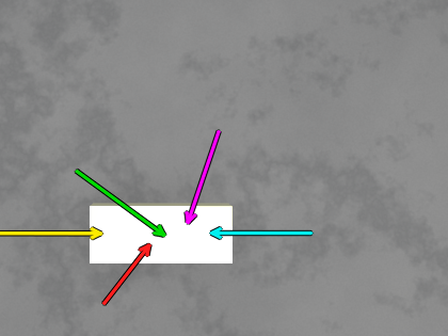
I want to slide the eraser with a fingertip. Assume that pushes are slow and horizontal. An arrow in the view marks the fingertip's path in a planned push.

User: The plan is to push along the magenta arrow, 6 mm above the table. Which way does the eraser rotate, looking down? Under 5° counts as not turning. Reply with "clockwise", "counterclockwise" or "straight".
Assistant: clockwise

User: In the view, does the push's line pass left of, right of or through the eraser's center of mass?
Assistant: Right of it

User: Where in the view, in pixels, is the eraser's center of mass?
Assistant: (160, 232)

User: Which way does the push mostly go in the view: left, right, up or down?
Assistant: down

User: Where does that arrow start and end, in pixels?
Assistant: From (218, 131) to (188, 222)
